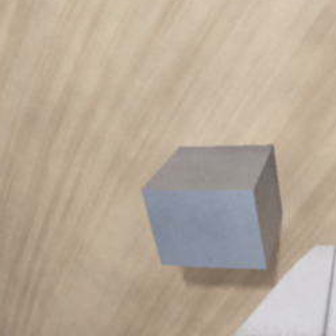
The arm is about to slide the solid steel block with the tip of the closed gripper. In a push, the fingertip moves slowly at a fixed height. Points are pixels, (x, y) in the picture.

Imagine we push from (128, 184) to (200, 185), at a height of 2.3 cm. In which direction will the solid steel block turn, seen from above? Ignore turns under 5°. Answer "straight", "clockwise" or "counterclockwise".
clockwise
